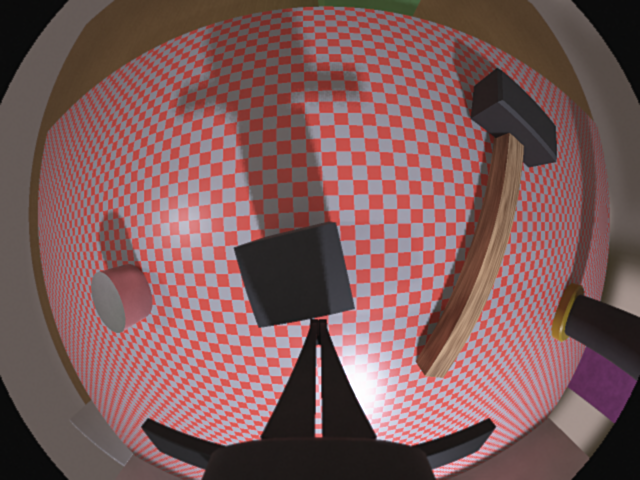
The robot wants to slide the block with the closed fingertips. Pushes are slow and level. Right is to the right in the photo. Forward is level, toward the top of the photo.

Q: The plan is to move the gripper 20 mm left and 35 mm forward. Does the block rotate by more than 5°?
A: Yes

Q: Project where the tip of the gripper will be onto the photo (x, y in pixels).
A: [289, 277]

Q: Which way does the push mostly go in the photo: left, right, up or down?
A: up
